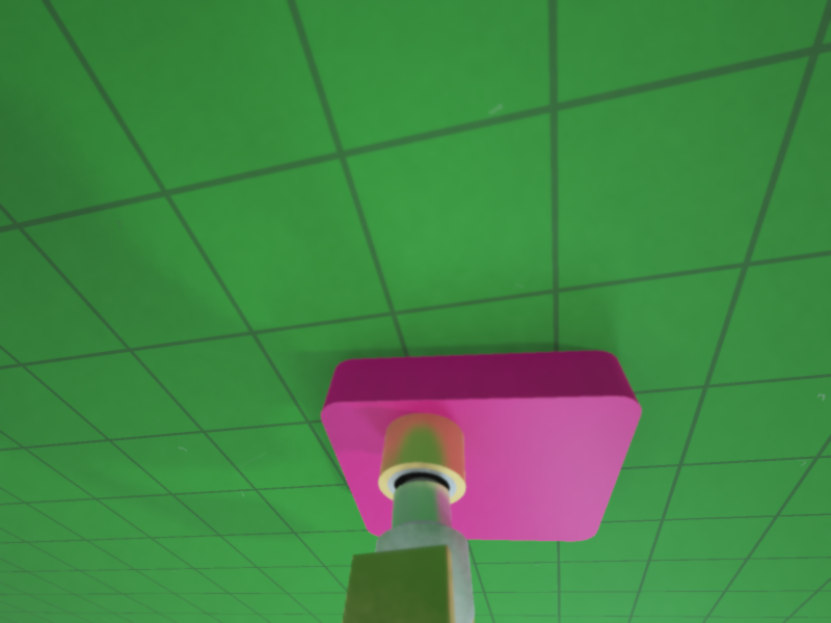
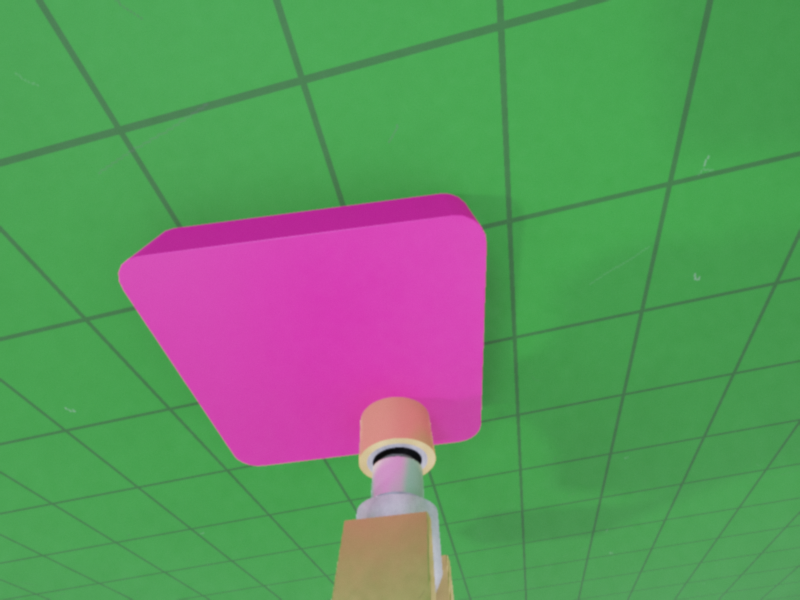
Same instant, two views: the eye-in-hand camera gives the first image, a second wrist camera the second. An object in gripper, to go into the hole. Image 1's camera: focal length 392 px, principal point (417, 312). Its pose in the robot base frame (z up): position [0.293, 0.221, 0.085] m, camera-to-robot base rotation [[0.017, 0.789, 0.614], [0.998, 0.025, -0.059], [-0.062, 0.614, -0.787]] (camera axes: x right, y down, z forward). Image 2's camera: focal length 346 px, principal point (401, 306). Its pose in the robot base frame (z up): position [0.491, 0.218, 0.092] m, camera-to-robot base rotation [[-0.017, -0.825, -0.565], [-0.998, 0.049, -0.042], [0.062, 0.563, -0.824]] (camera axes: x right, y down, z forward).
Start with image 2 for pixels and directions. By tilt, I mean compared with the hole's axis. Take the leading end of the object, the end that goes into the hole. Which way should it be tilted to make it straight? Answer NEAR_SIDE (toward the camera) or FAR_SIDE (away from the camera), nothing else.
FAR_SIDE

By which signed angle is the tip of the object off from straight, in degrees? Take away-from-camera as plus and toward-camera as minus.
-1.7°

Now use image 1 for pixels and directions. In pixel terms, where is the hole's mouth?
(421, 486)

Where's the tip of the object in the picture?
(421, 488)

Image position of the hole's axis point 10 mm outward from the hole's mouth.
(419, 526)

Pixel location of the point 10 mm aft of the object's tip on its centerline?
(421, 527)

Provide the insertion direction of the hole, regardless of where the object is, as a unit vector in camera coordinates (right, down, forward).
[0.06, -0.61, 0.79]

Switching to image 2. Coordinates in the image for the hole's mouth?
(397, 461)

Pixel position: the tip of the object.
(397, 463)

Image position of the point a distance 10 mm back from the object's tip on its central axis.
(397, 497)

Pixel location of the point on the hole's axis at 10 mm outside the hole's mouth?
(399, 495)

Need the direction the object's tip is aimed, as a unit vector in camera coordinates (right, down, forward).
[0.00, -0.59, 0.81]

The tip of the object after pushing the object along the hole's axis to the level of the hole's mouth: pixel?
(397, 461)

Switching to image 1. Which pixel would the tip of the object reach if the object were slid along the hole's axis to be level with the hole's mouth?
(421, 486)

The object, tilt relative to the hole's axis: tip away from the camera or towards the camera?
away

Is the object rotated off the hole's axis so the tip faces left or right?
left

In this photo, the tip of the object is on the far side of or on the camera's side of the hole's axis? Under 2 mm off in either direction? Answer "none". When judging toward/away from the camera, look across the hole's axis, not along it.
none
